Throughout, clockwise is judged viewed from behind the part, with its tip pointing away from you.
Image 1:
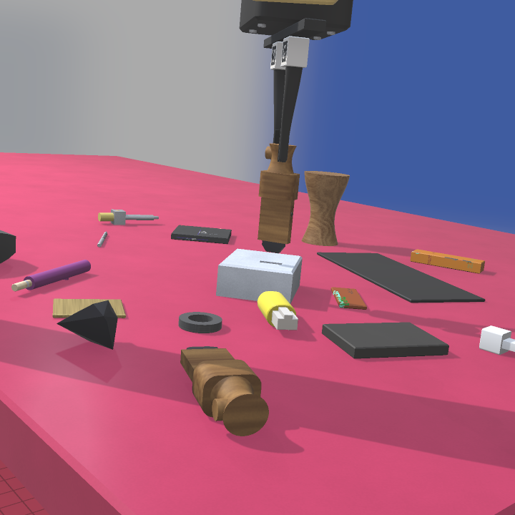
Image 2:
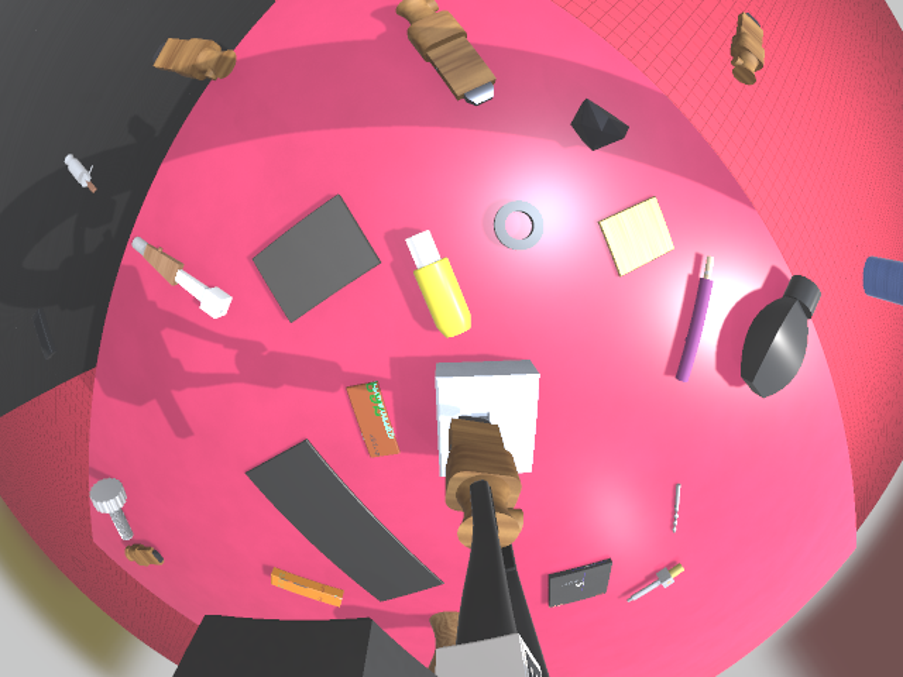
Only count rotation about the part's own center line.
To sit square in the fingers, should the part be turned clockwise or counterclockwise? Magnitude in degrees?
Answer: 32° counterclockwise
